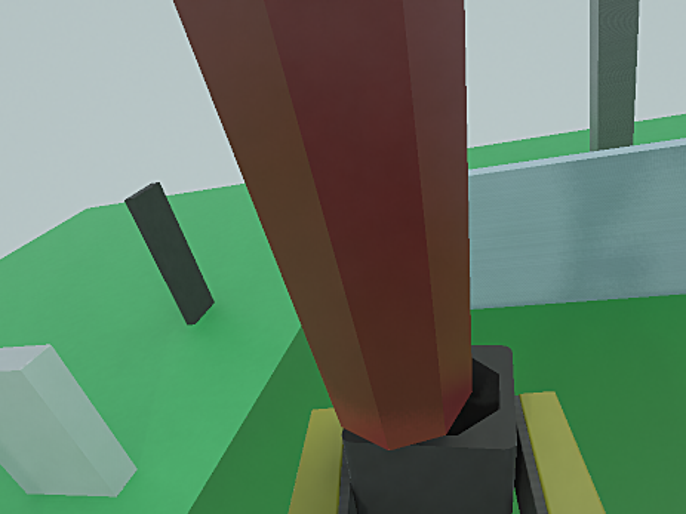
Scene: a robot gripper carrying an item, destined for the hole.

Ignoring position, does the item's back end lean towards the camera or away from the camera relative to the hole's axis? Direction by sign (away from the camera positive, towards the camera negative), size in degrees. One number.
-16

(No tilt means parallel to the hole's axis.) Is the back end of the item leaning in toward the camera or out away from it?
toward

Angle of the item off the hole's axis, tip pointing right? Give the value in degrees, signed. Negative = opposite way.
3

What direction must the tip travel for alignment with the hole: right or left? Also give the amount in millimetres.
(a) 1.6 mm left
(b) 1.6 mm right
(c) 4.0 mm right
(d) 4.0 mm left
c

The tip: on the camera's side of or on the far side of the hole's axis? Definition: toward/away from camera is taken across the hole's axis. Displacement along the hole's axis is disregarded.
Camera's side

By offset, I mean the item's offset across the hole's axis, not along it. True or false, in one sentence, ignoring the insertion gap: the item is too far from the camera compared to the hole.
False, it is not too far from the camera.

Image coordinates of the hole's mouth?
(433, 389)

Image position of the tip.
(401, 391)

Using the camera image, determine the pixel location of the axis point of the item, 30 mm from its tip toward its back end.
(357, 175)

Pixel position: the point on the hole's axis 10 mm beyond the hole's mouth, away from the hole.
(429, 323)

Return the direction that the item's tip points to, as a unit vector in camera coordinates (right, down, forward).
[0.13, 0.61, 0.78]

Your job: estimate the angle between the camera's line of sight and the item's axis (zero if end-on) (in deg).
35°

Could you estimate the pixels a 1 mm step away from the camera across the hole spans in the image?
4.9

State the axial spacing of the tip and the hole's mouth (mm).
2.6 mm

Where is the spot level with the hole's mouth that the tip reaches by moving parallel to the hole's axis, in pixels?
(403, 408)

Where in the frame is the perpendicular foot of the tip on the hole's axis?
(432, 373)
